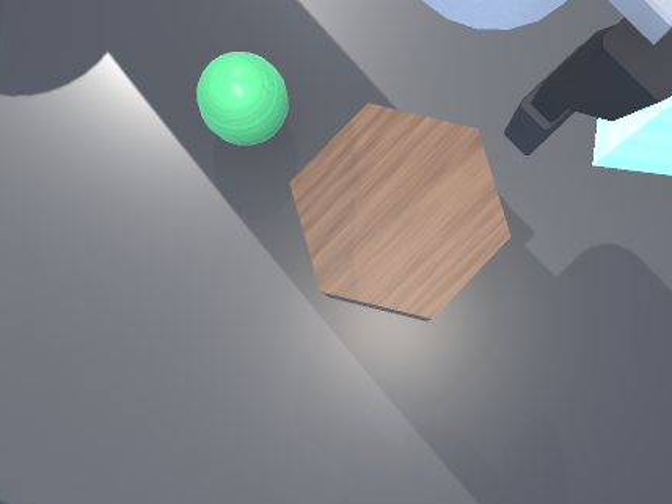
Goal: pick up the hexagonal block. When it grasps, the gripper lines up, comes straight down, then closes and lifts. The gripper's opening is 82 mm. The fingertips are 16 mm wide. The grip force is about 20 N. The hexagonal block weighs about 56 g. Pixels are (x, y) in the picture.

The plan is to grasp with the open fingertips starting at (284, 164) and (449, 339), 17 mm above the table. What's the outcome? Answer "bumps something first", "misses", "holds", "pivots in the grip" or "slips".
holds
